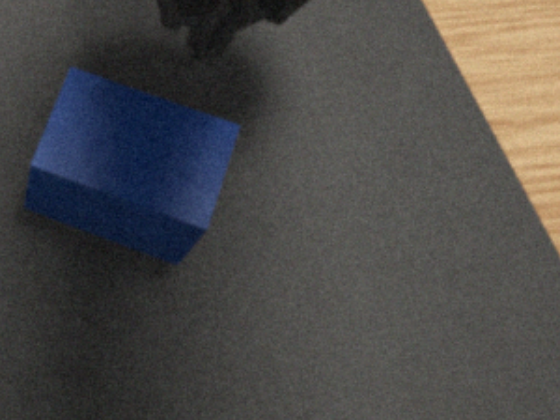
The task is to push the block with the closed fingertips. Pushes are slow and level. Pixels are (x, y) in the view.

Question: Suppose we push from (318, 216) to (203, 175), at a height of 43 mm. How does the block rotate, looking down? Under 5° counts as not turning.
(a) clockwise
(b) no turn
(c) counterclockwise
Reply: b
